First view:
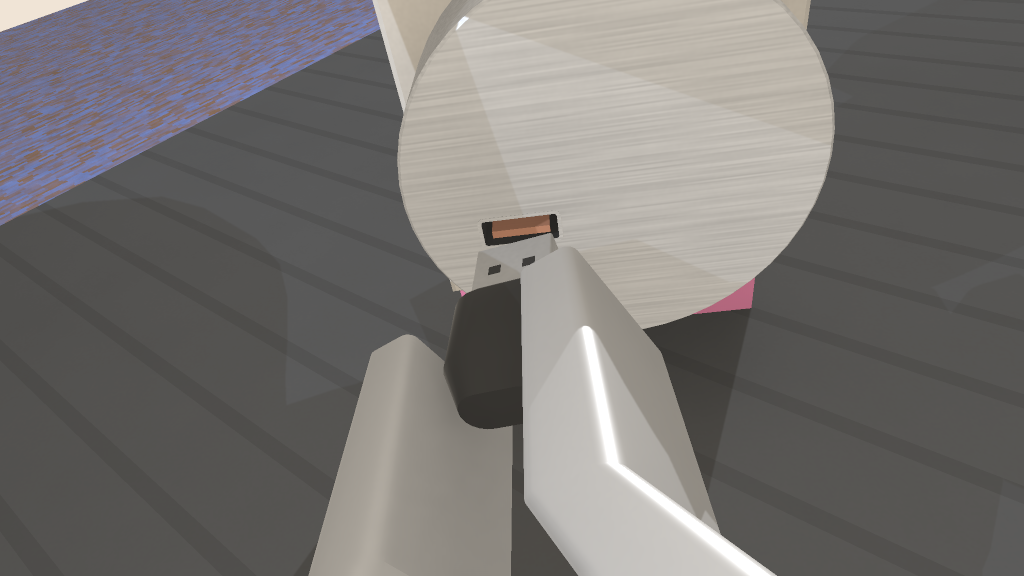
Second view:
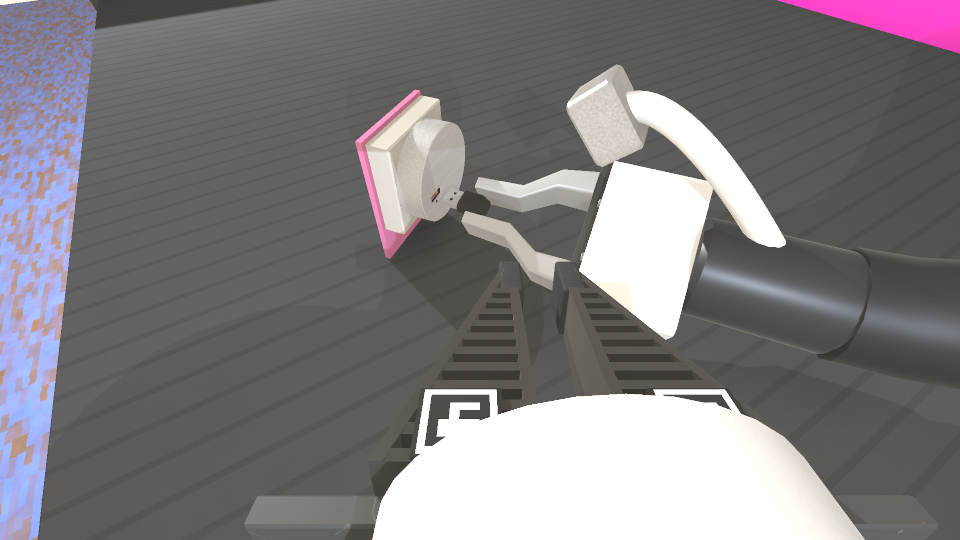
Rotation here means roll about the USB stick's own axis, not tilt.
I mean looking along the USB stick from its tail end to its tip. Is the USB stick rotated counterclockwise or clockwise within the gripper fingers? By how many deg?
clockwise, 15°
